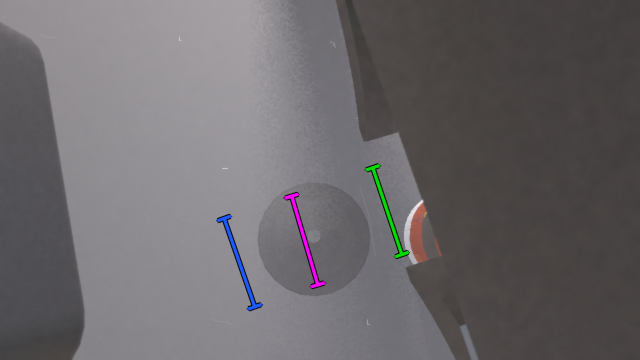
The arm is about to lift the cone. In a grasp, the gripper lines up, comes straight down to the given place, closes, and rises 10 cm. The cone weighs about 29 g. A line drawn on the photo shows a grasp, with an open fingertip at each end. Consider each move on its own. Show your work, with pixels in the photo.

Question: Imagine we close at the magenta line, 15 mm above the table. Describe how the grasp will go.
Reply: Open fingertips: (291, 196) and (317, 284)
Way in: clear.
The fingers overlap it by 8 mm from their tips.
They meet a corner or a slope.
That's too steep for friction to hold.
Answer: It slips out of the fingers as they lift.

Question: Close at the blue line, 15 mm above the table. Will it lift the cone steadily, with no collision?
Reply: Open fingertips: (224, 218) and (254, 306)
Way in: clear.
Between the pads: nothing. They close 22 mm to the side of it.
Answer: No.
